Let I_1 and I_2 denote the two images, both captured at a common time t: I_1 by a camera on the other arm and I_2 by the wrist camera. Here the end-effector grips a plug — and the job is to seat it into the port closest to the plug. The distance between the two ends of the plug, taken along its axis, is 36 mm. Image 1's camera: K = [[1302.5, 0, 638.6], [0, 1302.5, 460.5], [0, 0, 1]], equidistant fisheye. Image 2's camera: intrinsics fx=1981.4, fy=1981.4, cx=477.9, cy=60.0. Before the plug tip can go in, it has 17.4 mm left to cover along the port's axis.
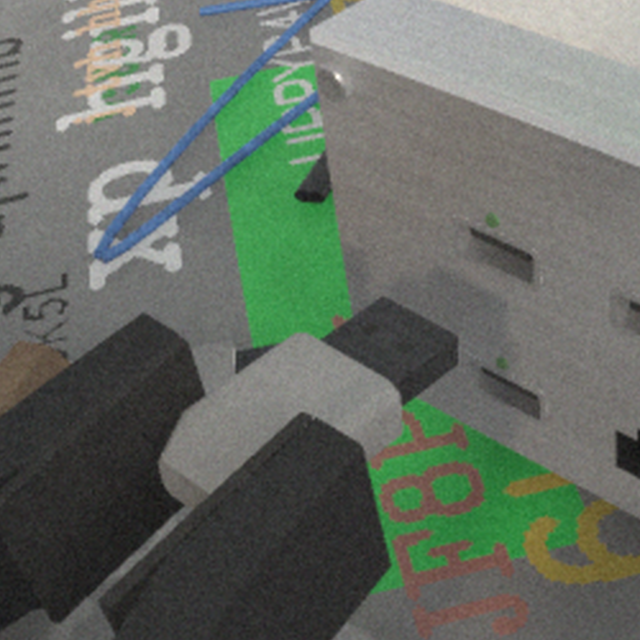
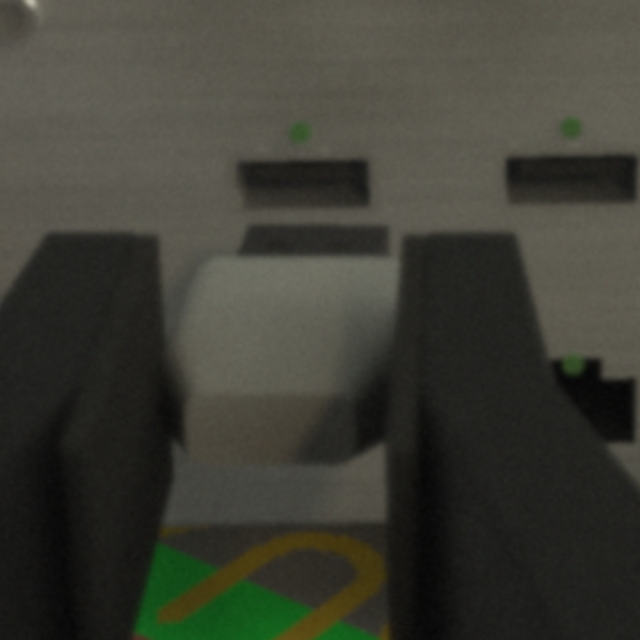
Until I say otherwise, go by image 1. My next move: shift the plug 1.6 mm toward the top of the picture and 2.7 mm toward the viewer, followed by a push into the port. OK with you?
No. That move goes the wrong way. Tilt the plug's tail end 2.7 deg toward the bottom of the picture and 2.5 deg away from the viewer, pivoting on its tip. Shift the plug 1.6 mm toward the top of the picture and 2.7 mm away from the viewer. Then push it straight in.
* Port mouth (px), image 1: [495, 253]
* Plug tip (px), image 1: [421, 328]
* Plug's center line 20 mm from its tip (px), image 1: [299, 418]
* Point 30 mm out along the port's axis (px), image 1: [330, 386]
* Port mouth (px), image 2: [303, 184]
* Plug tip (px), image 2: [318, 248]
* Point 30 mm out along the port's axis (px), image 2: [268, 326]
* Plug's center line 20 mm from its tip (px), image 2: [294, 340]
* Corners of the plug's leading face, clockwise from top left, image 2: [247, 223], [389, 223], [389, 273], [249, 273]
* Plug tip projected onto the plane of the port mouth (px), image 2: [334, 173]
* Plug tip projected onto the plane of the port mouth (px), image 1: [513, 254]
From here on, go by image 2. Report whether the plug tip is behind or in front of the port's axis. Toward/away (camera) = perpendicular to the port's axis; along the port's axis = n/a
In front
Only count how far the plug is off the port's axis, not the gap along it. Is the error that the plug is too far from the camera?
No
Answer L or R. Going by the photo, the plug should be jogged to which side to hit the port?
L
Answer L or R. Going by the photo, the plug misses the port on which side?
R
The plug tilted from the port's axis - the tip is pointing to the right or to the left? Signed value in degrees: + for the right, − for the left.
1.3
